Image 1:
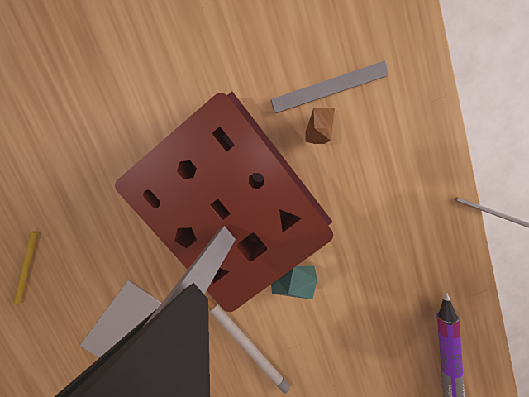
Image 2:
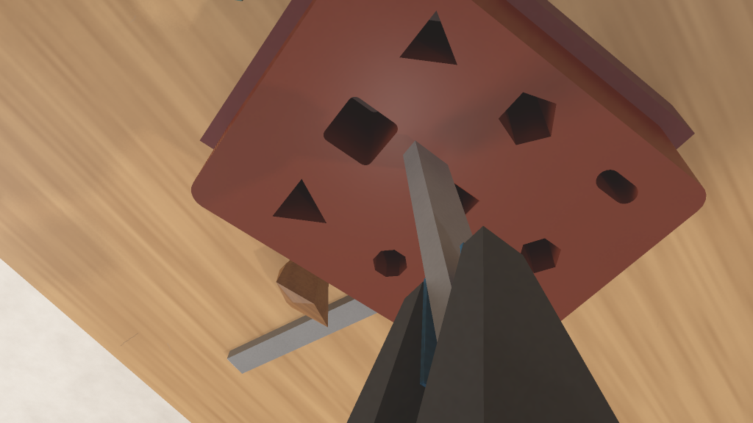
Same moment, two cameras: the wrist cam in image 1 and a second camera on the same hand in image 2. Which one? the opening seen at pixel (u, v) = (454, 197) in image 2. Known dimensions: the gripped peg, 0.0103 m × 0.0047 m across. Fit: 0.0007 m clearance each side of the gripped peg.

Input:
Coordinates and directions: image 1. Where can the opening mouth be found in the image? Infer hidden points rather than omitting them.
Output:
(220,209)
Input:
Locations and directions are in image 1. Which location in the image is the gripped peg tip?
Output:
(227,234)
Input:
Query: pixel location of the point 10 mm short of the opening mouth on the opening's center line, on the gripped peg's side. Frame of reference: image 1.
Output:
(216,213)
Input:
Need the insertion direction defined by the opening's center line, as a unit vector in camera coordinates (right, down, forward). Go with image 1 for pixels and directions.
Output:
[0.01, -0.18, 0.98]
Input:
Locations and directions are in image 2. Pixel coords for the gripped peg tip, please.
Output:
(425,159)
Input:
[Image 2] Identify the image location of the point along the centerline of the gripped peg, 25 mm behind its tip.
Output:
(436,200)
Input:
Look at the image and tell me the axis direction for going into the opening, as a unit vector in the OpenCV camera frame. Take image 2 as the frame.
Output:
[0.07, -0.53, 0.84]
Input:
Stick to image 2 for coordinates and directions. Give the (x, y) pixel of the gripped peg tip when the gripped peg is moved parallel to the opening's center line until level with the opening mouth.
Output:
(425,152)
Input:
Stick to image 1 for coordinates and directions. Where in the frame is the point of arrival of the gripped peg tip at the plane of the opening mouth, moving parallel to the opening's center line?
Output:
(228,232)
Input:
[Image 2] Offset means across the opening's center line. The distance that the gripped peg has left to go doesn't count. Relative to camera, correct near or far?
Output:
Far
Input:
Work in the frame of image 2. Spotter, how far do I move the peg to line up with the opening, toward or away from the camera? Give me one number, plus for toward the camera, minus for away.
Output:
-13.0 mm
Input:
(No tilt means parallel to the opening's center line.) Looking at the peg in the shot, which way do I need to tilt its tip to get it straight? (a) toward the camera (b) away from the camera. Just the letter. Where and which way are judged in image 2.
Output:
a
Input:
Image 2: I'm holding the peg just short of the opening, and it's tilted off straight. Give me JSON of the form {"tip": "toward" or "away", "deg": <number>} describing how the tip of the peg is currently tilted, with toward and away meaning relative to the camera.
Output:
{"tip": "away", "deg": 6.9}
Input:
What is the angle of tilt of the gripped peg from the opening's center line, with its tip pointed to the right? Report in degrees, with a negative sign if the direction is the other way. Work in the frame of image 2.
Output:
-5.9
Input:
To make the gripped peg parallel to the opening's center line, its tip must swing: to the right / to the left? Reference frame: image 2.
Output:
right
